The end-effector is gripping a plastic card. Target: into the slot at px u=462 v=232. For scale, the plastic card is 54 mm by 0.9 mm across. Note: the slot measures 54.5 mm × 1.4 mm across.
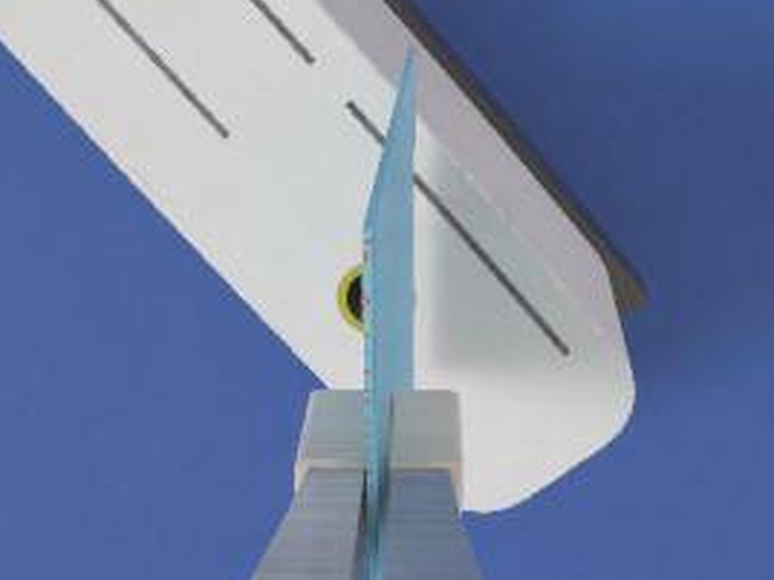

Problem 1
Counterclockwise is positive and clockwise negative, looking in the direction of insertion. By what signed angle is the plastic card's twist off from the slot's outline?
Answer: -41°

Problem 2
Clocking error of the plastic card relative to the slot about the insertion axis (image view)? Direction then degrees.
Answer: CW 41 deg

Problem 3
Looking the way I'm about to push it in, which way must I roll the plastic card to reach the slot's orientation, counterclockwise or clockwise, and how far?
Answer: Counterclockwise, 41°.

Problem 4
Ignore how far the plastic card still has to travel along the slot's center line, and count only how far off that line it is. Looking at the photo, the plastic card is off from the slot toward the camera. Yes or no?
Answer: Yes

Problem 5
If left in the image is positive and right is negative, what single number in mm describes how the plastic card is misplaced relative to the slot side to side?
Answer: +8 mm
